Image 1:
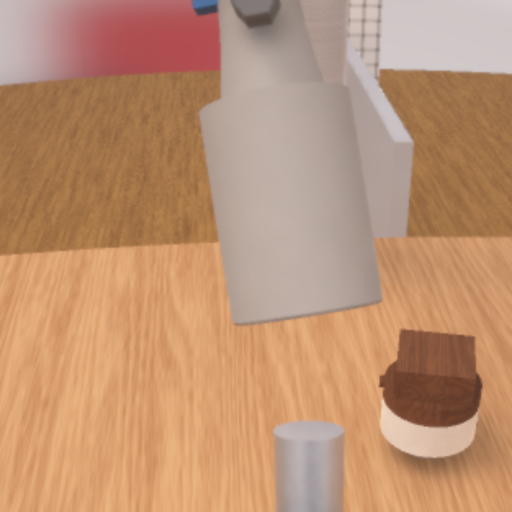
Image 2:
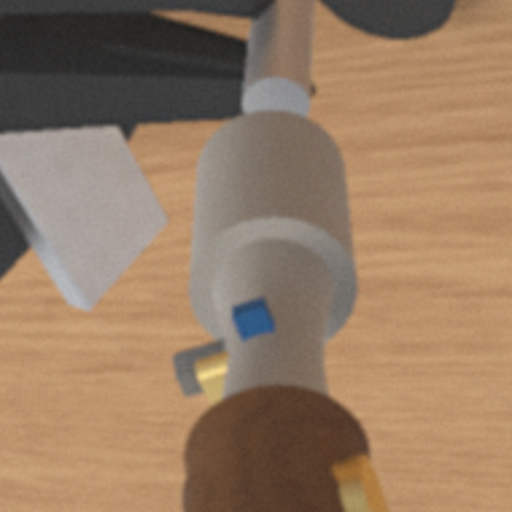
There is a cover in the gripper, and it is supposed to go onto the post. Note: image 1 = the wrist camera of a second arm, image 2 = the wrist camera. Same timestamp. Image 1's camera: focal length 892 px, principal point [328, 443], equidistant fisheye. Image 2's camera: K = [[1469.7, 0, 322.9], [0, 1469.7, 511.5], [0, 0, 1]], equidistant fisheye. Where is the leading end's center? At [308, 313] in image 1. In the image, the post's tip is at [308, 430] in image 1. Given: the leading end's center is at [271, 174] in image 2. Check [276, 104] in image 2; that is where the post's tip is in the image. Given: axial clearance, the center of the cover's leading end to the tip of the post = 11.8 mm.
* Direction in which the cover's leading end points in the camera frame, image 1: [0.15, 0.97, 0.18]
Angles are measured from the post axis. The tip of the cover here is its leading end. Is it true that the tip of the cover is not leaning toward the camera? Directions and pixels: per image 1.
No
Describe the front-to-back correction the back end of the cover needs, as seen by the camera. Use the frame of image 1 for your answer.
Leaning toward the camera
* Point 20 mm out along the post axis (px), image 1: [307, 229]
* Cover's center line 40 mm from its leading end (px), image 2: [276, 424]
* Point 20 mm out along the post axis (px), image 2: [267, 229]
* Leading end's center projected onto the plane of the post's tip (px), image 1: [308, 430]
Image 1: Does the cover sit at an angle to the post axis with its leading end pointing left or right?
Right
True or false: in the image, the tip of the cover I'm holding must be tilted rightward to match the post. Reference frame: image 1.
False
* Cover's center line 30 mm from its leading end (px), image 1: [260, 16]
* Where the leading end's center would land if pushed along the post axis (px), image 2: [276, 104]
